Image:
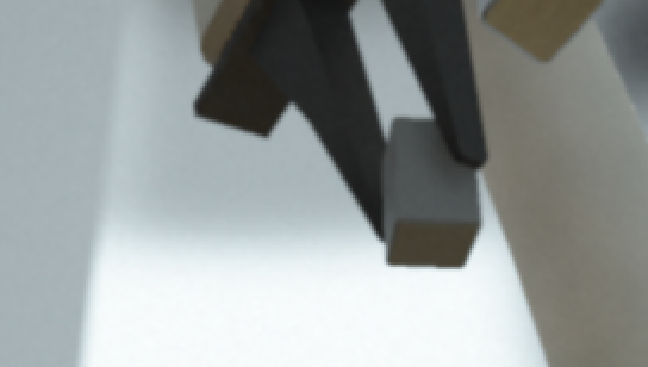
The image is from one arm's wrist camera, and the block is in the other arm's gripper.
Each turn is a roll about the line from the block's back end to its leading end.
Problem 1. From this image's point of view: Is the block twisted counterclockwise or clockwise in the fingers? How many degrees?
Counterclockwise, 27°

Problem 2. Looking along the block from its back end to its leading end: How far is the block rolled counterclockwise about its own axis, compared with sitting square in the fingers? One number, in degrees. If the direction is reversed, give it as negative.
-27

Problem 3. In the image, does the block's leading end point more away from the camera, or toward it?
Toward
